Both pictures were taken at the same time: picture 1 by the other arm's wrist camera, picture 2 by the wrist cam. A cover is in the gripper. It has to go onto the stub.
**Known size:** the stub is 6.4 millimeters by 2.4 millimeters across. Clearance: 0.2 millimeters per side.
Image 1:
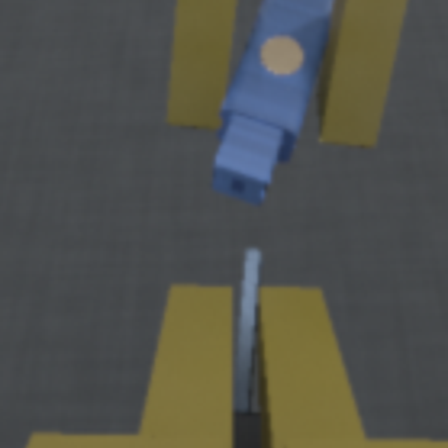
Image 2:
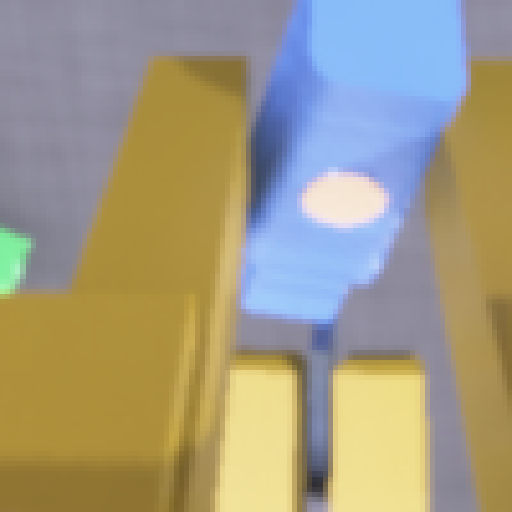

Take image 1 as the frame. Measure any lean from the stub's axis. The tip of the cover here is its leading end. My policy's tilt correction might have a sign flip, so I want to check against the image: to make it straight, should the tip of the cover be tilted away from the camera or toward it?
The tip should be tilted toward the camera.
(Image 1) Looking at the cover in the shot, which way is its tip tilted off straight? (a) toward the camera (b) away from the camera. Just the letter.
b
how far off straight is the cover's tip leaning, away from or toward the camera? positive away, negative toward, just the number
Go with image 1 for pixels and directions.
+2°
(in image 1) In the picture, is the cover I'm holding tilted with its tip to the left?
Yes
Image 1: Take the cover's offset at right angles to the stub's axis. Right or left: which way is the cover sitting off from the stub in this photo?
left
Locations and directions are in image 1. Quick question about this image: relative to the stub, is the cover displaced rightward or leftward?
It's displaced leftward.
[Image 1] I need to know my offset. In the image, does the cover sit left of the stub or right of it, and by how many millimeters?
Left of it, 4.4 mm
